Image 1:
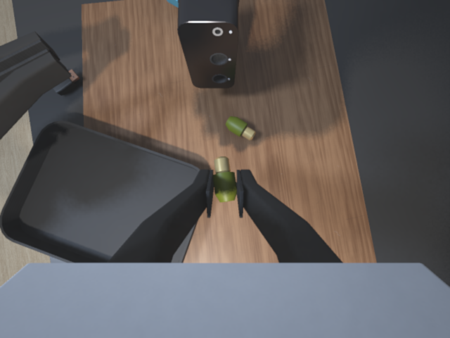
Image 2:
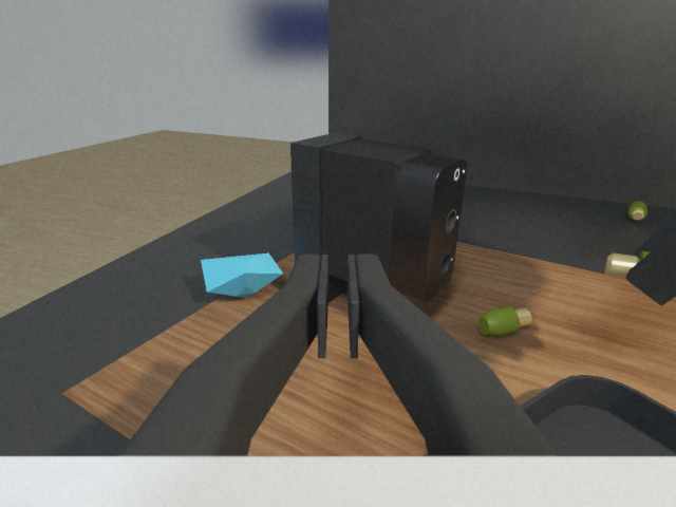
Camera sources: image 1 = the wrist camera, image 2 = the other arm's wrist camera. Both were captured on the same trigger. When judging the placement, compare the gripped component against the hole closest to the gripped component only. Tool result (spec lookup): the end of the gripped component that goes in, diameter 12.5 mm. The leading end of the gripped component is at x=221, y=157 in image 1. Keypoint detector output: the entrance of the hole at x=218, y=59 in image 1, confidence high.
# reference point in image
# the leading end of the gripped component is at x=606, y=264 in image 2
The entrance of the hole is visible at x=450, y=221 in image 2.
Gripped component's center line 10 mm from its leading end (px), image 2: x=629, y=267
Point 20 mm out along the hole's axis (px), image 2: x=482, y=229
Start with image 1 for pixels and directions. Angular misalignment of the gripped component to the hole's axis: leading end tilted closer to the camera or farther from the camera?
Farther
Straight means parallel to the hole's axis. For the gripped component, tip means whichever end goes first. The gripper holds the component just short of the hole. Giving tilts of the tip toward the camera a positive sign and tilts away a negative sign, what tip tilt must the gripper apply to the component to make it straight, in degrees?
+3.7°
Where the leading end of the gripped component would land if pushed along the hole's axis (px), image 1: x=221, y=62
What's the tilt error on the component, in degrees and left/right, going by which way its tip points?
8.1° left
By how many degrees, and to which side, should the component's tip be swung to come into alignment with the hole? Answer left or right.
8.1 degrees, right
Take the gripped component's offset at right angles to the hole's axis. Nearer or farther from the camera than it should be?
farther
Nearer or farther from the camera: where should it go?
nearer
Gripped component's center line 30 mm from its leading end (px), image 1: x=226, y=194
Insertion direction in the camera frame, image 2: [-0.79, -0.27, 0.55]
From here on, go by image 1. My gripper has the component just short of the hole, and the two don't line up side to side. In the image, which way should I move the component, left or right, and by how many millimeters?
Left, 2.2 mm
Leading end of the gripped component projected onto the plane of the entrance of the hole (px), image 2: x=451, y=225
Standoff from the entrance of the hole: 85.5 mm
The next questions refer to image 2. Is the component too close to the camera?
No.
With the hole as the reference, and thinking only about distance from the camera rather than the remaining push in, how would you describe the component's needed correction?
Closer to the camera
